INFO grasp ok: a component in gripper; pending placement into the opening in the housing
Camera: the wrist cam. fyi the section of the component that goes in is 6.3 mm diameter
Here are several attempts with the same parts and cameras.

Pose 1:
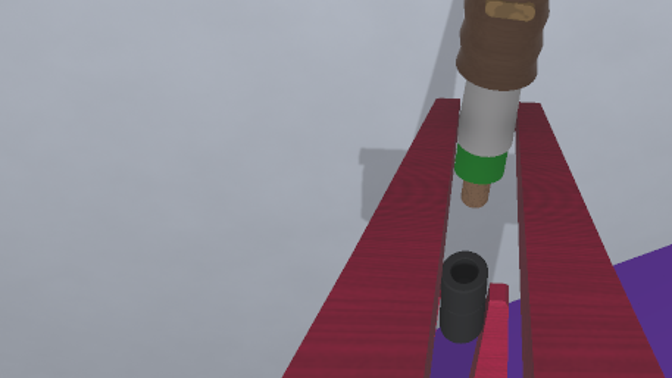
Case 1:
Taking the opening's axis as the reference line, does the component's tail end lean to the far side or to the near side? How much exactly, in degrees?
Far side, 6.1 degrees
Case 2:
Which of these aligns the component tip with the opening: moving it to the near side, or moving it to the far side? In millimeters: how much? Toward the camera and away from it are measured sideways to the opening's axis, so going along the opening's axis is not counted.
Near side, 1 mm
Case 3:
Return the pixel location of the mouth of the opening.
(464, 270)
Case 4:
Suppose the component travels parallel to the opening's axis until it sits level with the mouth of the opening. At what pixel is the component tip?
(470, 266)

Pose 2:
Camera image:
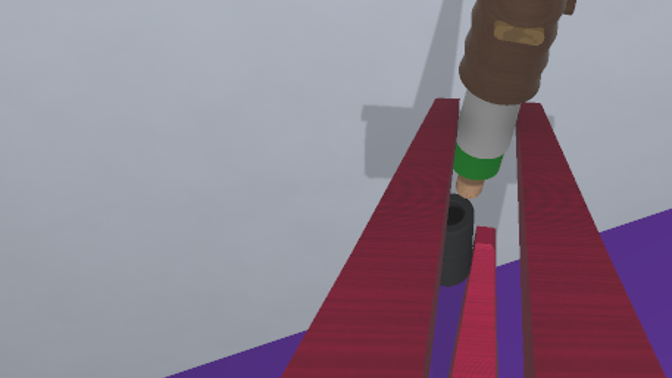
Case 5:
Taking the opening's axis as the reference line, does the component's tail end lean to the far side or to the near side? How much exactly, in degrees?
Far side, 0.1 degrees
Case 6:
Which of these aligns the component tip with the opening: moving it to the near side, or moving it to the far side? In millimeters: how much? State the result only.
Far side, 2 mm
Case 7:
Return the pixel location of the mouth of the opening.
(450, 212)
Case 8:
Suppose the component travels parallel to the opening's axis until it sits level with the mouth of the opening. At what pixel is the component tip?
(467, 218)

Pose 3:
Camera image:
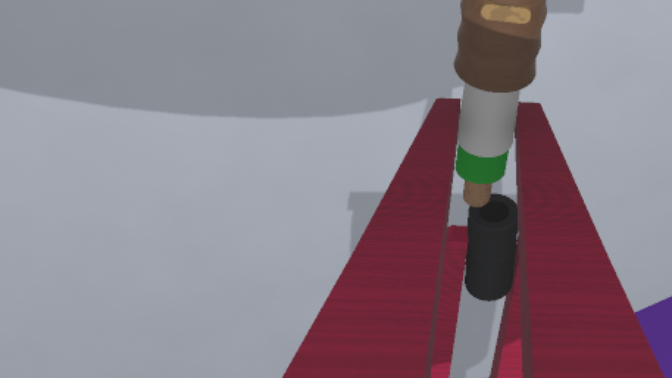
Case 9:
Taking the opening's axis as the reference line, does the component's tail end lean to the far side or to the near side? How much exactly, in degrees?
Near side, 2.6 degrees
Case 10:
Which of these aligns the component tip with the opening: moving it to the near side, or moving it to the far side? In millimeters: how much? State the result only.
0 mm
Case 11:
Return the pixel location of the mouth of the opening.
(493, 210)
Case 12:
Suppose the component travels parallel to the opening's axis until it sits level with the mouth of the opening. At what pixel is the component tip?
(475, 208)

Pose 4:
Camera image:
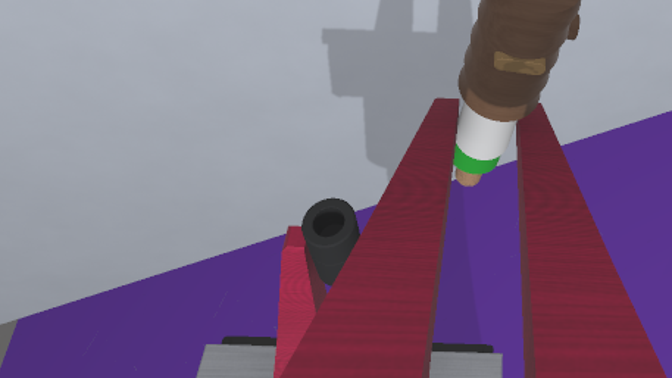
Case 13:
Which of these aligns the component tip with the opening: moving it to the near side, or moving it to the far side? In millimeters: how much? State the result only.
Near side, 4 mm
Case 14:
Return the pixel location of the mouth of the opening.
(328, 221)
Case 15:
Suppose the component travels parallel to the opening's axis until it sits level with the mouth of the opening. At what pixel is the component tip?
(467, 179)

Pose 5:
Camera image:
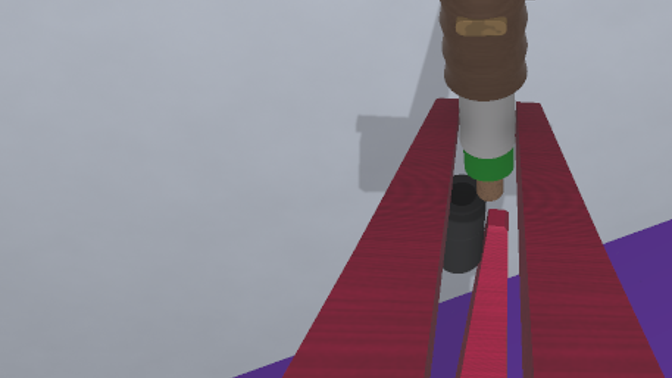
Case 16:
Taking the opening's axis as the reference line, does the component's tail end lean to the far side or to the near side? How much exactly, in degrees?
Near side, 0.3 degrees
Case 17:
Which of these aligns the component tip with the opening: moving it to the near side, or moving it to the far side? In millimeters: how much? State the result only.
Far side, 1 mm
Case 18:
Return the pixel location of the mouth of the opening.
(461, 193)
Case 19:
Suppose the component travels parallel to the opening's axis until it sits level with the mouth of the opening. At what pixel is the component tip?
(489, 197)

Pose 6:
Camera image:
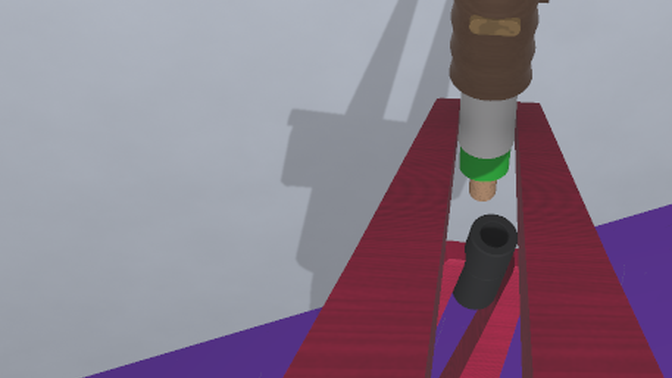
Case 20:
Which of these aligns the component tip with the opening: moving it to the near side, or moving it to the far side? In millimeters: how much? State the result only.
Near side, 2 mm
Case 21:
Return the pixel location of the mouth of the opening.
(494, 234)
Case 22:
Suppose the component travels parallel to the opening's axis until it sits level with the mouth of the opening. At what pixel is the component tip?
(472, 218)

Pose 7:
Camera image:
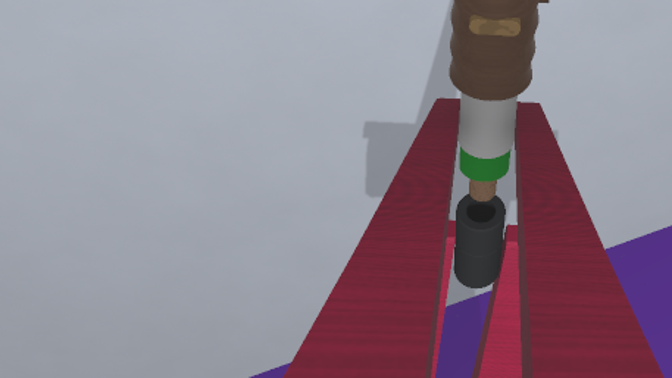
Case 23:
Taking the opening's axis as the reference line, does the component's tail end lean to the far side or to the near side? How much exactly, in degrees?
0.0 degrees
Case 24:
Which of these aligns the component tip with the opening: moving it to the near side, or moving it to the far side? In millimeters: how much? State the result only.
0 mm
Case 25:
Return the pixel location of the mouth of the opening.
(481, 209)
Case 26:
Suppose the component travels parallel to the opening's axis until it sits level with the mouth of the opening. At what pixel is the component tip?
(481, 209)

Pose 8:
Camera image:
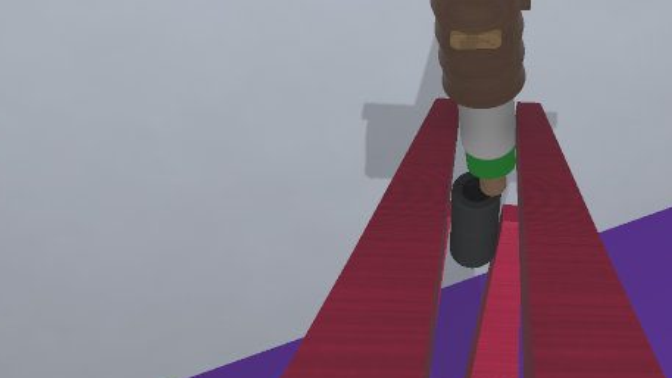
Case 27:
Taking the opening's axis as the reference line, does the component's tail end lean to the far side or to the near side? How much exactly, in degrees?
Near side, 3.6 degrees
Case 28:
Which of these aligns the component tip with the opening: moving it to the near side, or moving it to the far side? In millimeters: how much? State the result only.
0 mm
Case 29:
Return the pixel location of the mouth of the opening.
(476, 189)
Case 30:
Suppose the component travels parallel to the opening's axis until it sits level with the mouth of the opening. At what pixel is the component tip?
(493, 189)
